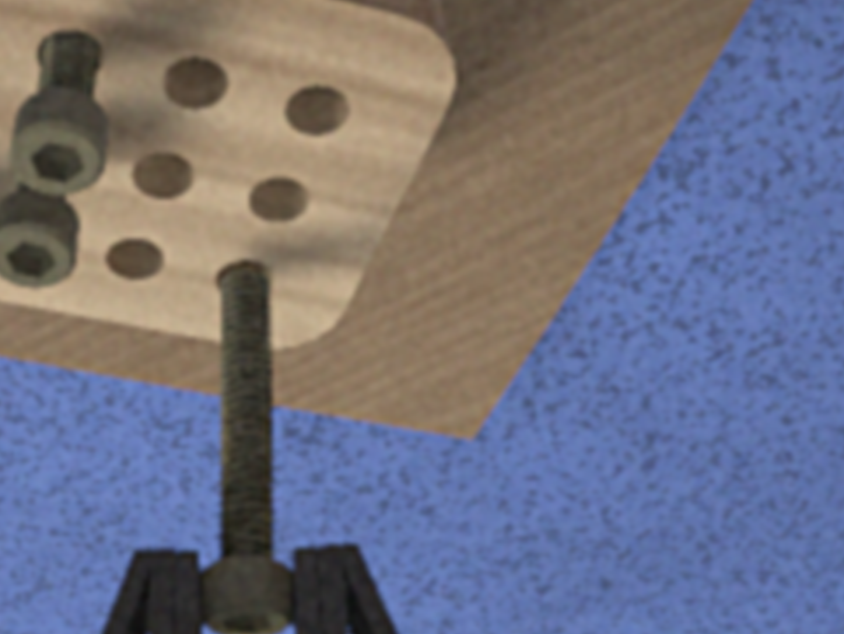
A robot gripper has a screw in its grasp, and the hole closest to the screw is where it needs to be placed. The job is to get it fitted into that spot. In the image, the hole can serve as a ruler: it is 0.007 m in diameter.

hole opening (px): [244, 280]
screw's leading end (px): [245, 282]
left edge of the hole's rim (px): [215, 281]
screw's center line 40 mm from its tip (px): [247, 597]
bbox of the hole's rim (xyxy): [215, 259, 274, 300]
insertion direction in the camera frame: [-0.02, -0.73, 0.69]
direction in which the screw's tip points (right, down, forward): [0.00, -0.81, 0.59]
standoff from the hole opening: 2.8 mm
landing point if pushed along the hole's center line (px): [245, 265]

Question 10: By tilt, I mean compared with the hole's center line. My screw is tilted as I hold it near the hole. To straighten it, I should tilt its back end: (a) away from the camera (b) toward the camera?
b

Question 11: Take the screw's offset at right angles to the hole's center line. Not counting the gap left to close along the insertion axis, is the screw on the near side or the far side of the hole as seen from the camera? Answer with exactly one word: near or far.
near

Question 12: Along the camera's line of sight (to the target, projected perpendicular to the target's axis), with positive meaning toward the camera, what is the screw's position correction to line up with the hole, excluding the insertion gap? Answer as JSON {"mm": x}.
{"mm": -2.6}
